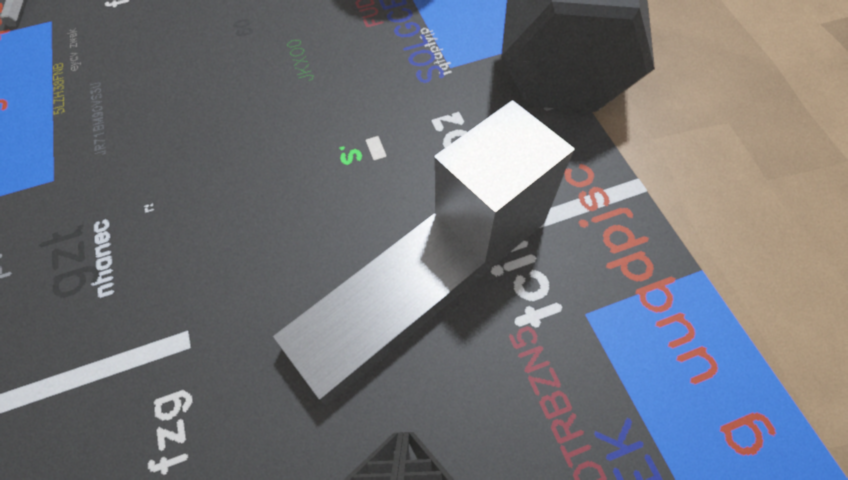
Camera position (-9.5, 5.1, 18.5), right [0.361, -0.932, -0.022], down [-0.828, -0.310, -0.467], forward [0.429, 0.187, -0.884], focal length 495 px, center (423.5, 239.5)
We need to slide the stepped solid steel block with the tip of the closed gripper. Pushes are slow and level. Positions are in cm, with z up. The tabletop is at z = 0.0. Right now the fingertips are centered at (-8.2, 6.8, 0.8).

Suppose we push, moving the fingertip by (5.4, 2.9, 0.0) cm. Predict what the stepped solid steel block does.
It slides, and turns clockwise by about 25° (seen from above).

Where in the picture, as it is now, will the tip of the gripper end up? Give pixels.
(388, 270)
